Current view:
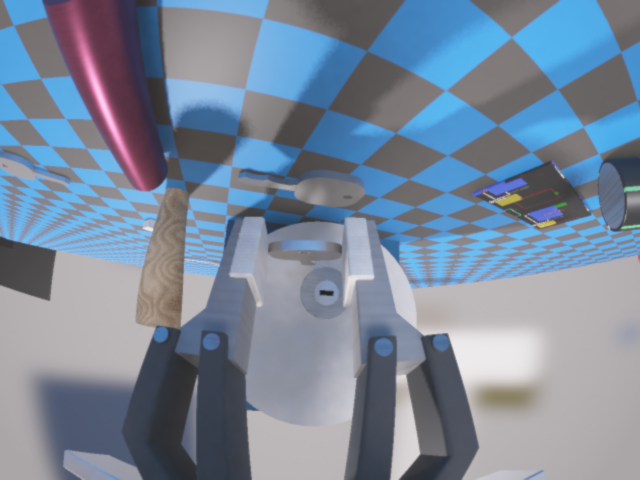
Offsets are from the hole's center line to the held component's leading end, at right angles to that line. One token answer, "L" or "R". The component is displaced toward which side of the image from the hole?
L
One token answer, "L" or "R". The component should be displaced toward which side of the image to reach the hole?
R
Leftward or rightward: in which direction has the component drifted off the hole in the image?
Leftward
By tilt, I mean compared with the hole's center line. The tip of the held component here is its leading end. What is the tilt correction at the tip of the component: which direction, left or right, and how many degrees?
Left, 14°
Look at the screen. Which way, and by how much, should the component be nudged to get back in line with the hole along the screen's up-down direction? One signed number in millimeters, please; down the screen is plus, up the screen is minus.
+15 mm
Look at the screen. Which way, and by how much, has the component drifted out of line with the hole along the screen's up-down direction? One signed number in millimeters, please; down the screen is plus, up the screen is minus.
-15 mm
